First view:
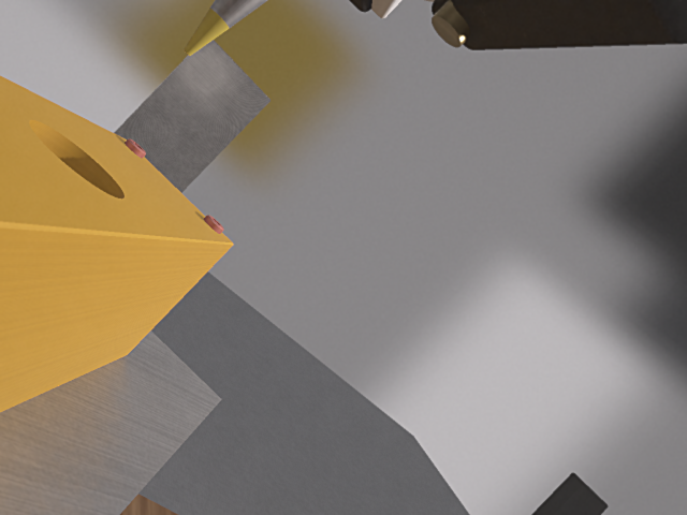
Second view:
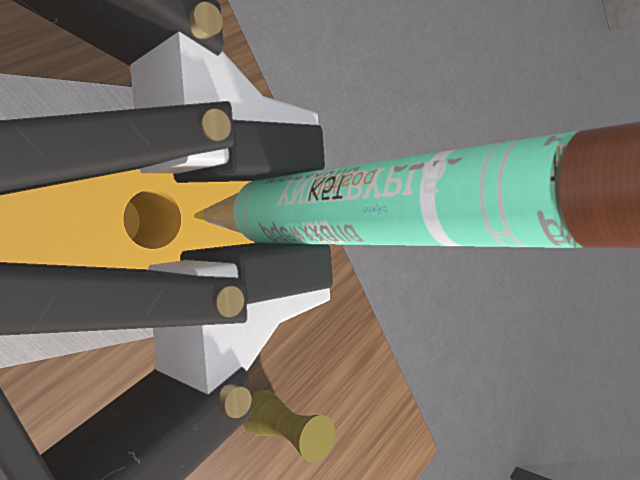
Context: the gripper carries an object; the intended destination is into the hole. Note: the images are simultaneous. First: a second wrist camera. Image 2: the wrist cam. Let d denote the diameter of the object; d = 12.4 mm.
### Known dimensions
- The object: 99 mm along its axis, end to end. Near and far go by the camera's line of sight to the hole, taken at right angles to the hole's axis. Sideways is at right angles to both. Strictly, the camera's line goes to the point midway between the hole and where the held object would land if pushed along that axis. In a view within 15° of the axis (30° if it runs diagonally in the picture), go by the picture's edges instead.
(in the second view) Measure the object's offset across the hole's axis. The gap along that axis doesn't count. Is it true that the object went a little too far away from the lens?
Yes
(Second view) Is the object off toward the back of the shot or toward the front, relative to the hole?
Toward the back
